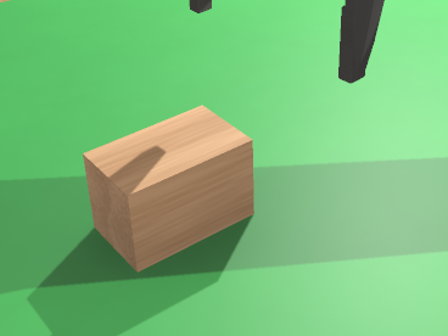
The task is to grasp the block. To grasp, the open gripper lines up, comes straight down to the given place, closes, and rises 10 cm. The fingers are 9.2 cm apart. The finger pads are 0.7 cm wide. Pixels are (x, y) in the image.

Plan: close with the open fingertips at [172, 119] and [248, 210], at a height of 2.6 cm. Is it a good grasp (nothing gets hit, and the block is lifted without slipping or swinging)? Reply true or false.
true
